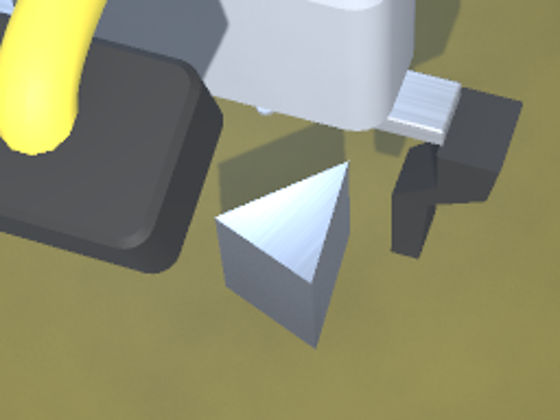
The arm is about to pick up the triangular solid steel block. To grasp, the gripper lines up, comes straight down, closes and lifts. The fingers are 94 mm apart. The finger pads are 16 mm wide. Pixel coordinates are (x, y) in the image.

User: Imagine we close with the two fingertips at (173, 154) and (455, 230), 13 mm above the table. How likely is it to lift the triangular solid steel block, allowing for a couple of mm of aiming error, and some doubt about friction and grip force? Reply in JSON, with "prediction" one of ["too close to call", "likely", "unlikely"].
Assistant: {"prediction": "too close to call"}
